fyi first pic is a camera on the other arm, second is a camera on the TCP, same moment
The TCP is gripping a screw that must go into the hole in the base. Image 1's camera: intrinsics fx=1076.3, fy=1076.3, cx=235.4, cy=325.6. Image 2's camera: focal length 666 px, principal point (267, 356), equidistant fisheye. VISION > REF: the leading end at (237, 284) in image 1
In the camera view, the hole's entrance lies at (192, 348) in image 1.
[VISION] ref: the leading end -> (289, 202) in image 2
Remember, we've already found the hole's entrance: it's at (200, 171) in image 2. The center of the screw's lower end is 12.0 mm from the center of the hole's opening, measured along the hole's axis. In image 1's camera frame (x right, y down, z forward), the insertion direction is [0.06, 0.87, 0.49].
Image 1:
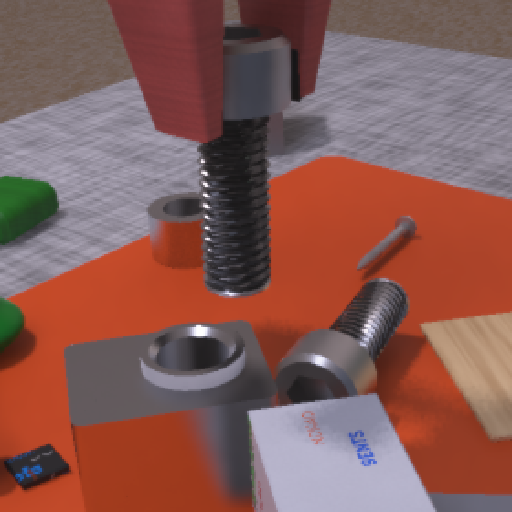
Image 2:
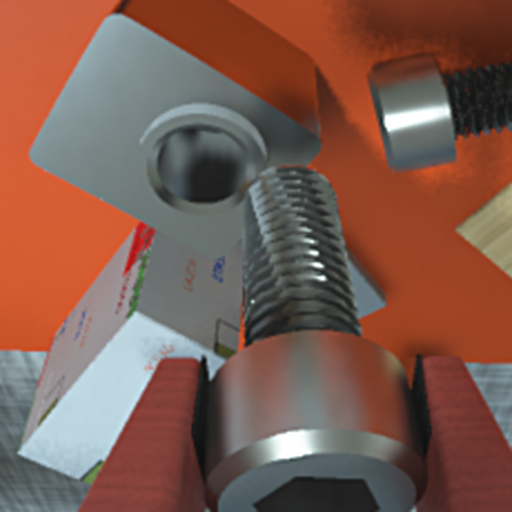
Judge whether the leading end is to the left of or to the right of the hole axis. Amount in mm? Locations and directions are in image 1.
Right, 14.3 mm
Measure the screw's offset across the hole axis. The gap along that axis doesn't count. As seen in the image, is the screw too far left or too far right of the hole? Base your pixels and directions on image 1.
Too far right
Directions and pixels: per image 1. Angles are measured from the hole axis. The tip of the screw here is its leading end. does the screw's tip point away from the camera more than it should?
no
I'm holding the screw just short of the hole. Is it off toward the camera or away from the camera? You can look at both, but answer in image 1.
It's off away from the camera.
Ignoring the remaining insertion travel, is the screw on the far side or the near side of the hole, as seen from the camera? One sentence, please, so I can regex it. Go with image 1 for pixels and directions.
It is on the far side.
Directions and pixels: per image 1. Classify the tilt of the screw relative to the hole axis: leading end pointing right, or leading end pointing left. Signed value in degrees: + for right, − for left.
-2
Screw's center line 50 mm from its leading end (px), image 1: (232, 114)
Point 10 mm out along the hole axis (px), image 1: (189, 317)
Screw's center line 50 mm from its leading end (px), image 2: (307, 387)
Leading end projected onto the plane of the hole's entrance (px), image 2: (289, 172)
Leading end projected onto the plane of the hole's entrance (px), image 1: (239, 320)
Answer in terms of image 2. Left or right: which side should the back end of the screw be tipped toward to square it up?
Left
